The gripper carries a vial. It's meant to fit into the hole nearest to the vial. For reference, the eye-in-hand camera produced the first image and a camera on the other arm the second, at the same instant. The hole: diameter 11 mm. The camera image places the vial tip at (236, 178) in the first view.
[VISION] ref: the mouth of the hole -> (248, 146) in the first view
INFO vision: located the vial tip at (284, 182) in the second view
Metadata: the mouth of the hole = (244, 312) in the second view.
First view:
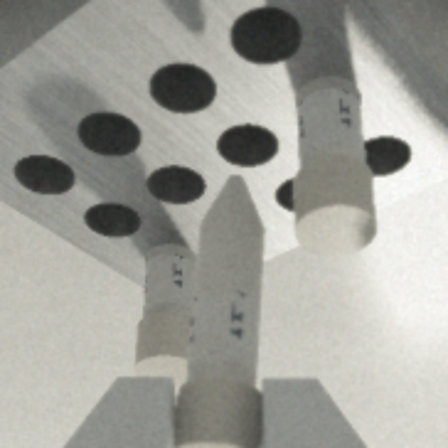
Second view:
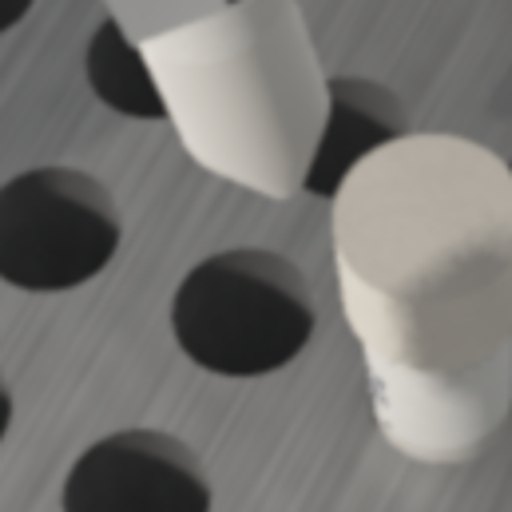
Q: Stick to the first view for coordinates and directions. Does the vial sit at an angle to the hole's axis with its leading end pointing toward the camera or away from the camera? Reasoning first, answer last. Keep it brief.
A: Leading end at (236, 178)
30 mm back along its center line: (223, 349)
If it were straight, that would be at (235, 339)
The difference has a component of 10.7 px away from the camera
At about 3.35 px/mm, that's 10.7 / 3.35 = 3.2 mm
Its rear end leans asin(3.2 / 30) = 6° that way, so its leading end points toward the camera
Final answer: Toward

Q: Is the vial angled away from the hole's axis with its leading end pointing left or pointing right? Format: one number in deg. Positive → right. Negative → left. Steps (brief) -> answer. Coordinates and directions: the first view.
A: Leading end at (236, 178)
30 mm back along its center line: (223, 349)
If it were straight, that would be at (235, 339)
The difference has a component of 11.8 px left
At about 6.77 px/mm, that's 11.8 / 6.77 = 1.7 mm
Its rear end leans asin(1.7 / 30) = 3° that way, so its leading end points right
Final answer: 3

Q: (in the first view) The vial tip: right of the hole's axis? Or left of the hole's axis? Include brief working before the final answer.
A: Leading end at (236, 178), hole at (248, 146)
Gap along the axis ≈ 11.8 mm
Pushed straight in, it lands at (236, 123)
Its miss has a component of 11.4 px left
Scale that way ≈ 5.86 px/mm
Offset = 11.4 / 5.86 = 1.9 mm
Final answer: Left

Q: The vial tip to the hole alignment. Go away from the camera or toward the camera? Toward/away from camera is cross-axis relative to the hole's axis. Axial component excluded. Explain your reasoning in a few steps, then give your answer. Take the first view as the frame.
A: The first view: leading end at (236, 178), hole at (248, 146)
The second view: leading end at (284, 182), hole at (244, 312)
Let g be the gap along the axis, d the offset away from the first view's camera, and s the offset to the right in the first view
s ≈ -1.9 mm
In the first view it looks 5.1 mm out along the axis: 0.74 g + 0.67 d + 0.01 s = 5.1
In the second view it looks 4.9 mm across the axis (right is positive): -0.98 d + 0.2 s = 4.9
Solving: g = 11.8 mm, d = -5.4 mm
Final answer: Away
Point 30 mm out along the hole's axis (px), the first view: (248, 292)
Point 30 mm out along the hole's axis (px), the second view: (192, 89)
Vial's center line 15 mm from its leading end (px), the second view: (234, 63)
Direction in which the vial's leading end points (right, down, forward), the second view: [0.14, 0.37, 0.92]
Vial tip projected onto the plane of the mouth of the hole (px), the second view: (298, 264)
